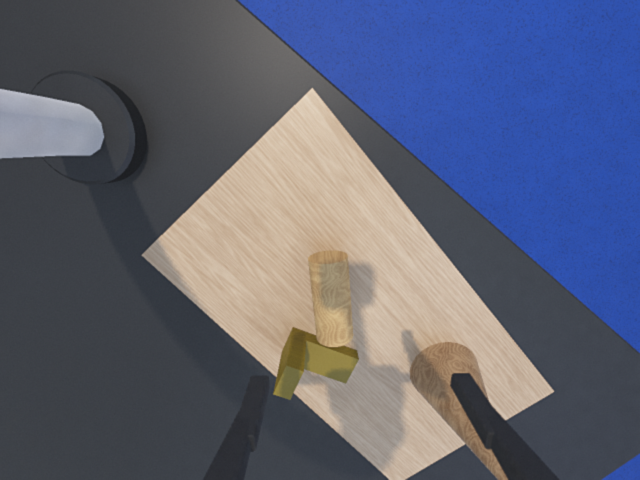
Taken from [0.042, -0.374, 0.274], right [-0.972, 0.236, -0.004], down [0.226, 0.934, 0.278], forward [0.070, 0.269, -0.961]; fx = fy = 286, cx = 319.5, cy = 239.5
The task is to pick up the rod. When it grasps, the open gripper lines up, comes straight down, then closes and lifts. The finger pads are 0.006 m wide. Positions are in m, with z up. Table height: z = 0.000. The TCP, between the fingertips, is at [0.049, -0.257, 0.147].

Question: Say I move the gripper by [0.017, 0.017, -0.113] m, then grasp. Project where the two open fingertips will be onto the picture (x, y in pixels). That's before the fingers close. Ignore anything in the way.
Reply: [278, 308] and [381, 307]

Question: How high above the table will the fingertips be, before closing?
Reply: 0.034 m

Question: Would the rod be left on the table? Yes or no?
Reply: Yes

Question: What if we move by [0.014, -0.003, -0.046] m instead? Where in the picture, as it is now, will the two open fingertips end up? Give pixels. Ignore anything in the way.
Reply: [261, 332] and [401, 330]

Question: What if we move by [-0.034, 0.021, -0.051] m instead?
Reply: [335, 342] and [471, 340]

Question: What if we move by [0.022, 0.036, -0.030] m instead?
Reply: [260, 396] and [404, 395]

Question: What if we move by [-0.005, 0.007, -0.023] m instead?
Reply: [287, 362] and [444, 359]
